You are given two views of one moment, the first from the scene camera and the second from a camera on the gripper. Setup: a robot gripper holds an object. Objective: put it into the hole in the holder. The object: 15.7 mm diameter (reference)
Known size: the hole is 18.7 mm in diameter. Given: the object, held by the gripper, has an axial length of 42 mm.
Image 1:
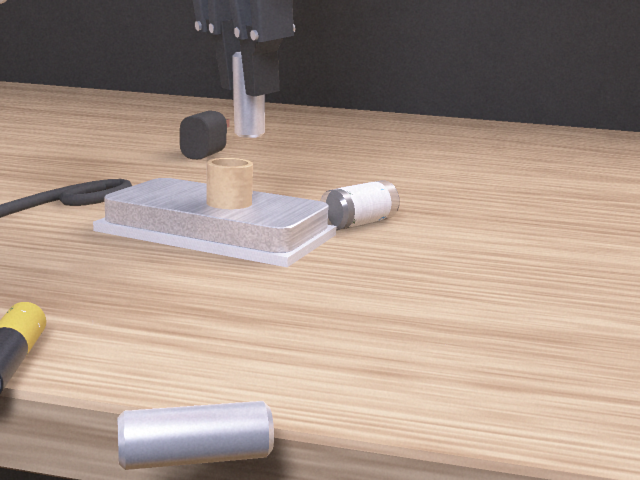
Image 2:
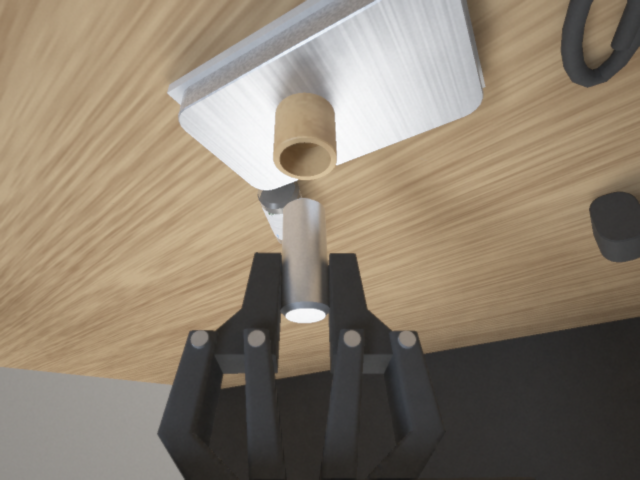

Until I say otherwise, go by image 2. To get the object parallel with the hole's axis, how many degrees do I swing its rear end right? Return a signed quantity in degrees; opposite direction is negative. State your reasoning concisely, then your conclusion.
Tip at (304, 208)
30 mm back along its center line: (305, 281)
If it were straight, that would be at (303, 283)
The difference has a component of 1.2 px right
At about 3.01 px/mm, that's 1.2 / 3.01 = 0.4 mm
Its rear end leans asin(0.4 / 30) = 1° that way, so its tip points left
Final answer: -1

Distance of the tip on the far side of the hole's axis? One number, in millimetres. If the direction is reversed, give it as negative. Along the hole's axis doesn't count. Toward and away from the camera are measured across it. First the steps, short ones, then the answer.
Image 2: tip at (304, 208), hole at (305, 160)
Image 1: tip at (249, 135), hole at (230, 162)
Let g be the gap along the axis, d the offset away from image 2's camera, and s the offset to the right in image 2
s ≈ -0.4 mm
In image 2 it looks 17.5 mm out along the axis: 0.76 g + 0.65 d = 17.5
In image 1 it looks 9.9 mm across the axis (right is positive): 0.87 d - 0.5 s = 9.9
Solving: g = 13.5 mm, d = 11.1 mm
Final answer: 11.1

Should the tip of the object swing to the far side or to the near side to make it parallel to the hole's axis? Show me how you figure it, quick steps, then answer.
If it were straight, the object would be seen about 56° from end-on
It's seen about 54° from end-on
Its rear end leans 56 - 54 = 2° to the near side, so its tip points to the far side
Final answer: Near side
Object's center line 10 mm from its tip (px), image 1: (249, 116)
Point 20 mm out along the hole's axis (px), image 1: (230, 123)
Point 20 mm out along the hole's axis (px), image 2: (305, 206)
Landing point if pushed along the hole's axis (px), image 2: (304, 179)
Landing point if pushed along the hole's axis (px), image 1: (249, 160)

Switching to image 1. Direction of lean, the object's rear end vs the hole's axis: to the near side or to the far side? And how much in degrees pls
1° to the near side
